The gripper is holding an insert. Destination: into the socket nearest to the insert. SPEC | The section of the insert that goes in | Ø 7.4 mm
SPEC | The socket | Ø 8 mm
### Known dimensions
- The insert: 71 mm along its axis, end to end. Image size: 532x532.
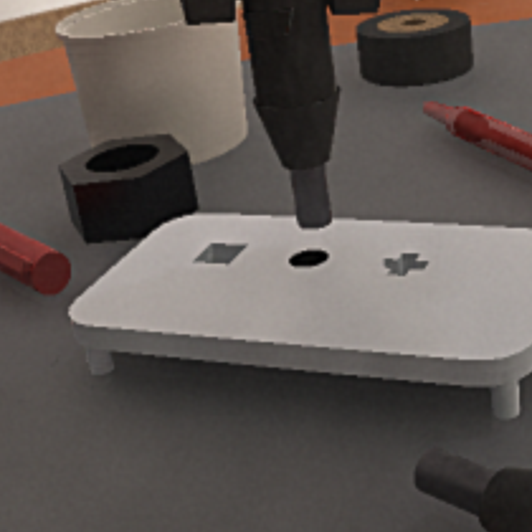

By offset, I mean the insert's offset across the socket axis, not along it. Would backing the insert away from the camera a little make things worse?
Yes

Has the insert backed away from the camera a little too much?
Yes

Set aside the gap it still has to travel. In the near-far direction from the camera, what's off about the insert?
It's too far from the camera.

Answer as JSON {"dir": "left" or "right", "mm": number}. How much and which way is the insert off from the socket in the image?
{"dir": "right", "mm": 2}

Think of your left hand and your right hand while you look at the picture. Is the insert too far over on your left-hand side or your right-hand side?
It's too far over on the right-hand side.

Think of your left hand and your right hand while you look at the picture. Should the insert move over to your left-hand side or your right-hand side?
It should move over to the left-hand side.
